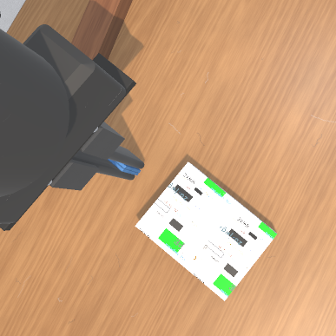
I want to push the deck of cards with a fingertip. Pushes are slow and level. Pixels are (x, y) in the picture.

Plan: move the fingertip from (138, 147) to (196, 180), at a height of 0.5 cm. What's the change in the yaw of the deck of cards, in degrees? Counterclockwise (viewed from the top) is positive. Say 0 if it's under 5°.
-13
